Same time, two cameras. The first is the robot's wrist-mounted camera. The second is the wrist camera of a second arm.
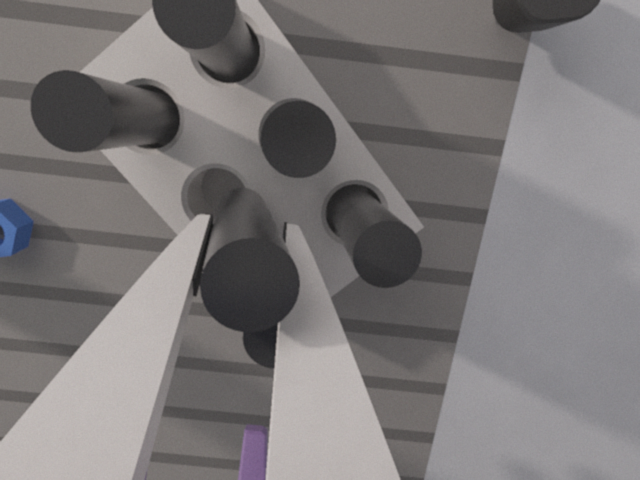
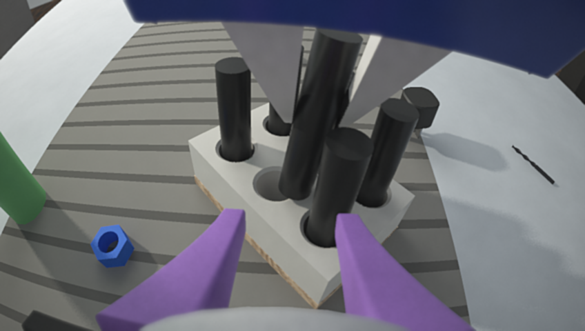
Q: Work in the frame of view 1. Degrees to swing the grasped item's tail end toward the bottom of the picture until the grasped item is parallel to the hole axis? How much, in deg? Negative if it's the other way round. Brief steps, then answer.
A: Tip at x=242, y=212
50 mm back along its center line: x=245, y=239
If it were straight, that would be at x=225, y=244
The difference has a component of 4.3 px toward the top of the picture
At about 3.33 px/mm, that's 4.3 / 3.33 = 1.3 mm
Its tail end leans asin(1.3 / 50) = 1° that way, so its tip points toward the bottom of the picture
So: 1

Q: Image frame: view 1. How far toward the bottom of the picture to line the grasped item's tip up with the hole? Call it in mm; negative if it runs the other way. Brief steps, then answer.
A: Tip at x=242, y=212, hole at x=216, y=198
Gap along the axis ≈ 2.3 mm
Pushed straight in, it lands at x=243, y=211
Its miss has a component of 12.6 px toward the bottom of the picture
Scale that way ≈ 2.45 px/mm
Offset = 12.6 / 2.45 = 5.1 mm
So: -5.1

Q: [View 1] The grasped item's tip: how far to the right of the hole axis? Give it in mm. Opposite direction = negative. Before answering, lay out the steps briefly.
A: Tip at x=242, y=212, hole at x=216, y=198
Gap along the axis ≈ 2.3 mm
Pushed straight in, it lands at x=243, y=211
Its miss has a component of 25.8 px right
Scale that way ≈ 2.5 px/mm
Offset = 25.8 / 2.5 = 10.3 mm
So: 10.3

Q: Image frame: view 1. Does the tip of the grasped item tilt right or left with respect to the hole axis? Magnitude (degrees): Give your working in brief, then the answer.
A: Tip at x=242, y=212
50 mm back along its center line: x=245, y=239
If it were straight, that would be at x=225, y=244
The difference has a component of 19.8 px right
At about 3.47 px/mm, that's 19.8 / 3.47 = 5.7 mm
Its tail end leans asin(5.7 / 50) = 7° that way, so its tip points left
So: Left, 7 degrees
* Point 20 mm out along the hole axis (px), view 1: x=208, y=207
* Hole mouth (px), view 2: x=276, y=183
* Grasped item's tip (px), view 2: x=295, y=187
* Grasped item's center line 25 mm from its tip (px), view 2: x=304, y=155
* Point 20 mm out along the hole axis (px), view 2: x=278, y=159
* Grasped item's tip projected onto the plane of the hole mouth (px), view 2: x=294, y=189
